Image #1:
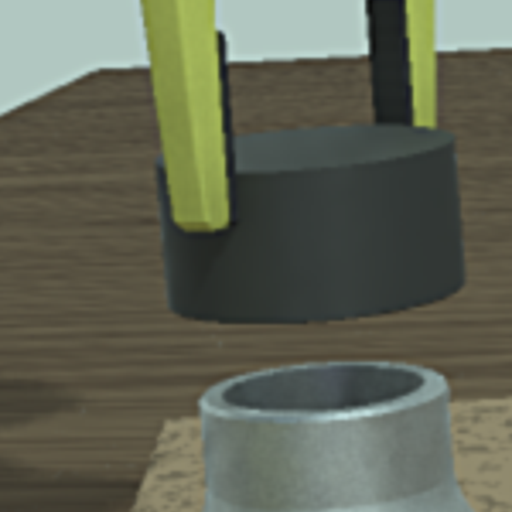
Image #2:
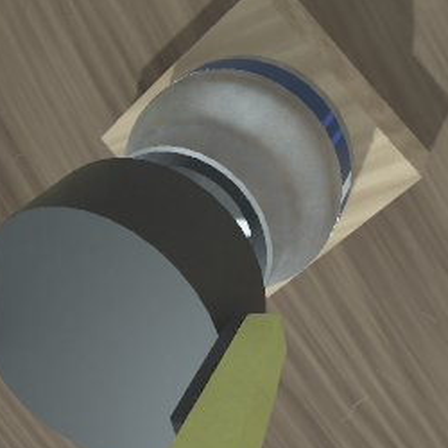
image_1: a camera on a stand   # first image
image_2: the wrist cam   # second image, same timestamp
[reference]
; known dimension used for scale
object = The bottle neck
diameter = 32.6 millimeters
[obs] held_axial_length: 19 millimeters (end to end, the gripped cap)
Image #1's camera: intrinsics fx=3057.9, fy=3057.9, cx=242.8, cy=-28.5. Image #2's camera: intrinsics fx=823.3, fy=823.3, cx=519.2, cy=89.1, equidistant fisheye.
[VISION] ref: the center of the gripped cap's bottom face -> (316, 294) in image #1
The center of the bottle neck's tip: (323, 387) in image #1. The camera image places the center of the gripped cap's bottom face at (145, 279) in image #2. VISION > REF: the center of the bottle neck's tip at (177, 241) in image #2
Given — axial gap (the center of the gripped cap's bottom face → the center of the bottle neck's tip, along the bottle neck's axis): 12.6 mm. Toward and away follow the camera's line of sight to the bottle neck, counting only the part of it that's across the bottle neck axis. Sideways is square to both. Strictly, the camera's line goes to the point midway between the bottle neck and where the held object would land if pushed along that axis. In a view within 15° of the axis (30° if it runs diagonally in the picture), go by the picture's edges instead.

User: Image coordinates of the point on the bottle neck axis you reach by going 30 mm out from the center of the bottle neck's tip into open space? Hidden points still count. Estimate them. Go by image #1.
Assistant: (305, 161)
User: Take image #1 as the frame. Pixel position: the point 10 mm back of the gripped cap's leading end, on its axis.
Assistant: (310, 218)
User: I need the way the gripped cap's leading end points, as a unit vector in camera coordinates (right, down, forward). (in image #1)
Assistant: [0.08, 0.99, 0.08]
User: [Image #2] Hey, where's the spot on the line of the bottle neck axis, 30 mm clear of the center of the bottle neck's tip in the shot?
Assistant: (98, 334)
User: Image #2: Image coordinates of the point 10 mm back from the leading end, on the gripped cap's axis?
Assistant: (118, 310)
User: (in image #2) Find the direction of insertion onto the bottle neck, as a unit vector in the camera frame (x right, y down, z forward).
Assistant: [0.00, -0.25, 0.97]
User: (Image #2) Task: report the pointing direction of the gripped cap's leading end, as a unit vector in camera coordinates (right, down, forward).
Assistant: [0.00, -0.25, 0.97]
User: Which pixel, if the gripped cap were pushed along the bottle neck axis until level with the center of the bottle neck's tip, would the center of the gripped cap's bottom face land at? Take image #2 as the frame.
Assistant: (175, 244)
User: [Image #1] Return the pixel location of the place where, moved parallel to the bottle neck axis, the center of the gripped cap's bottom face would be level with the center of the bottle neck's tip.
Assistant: (324, 389)
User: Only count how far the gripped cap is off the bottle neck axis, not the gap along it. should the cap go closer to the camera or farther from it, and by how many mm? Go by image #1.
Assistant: farther from the camera, 0.7 mm
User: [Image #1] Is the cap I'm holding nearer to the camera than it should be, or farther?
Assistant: It's nearer than it should be.
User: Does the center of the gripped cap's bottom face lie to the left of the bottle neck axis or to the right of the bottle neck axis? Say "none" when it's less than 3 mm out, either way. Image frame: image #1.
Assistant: none
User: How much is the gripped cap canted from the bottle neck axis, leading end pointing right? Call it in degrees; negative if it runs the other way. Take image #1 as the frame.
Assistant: 0
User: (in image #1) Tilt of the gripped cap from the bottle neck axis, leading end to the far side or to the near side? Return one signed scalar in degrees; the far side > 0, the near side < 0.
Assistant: 0
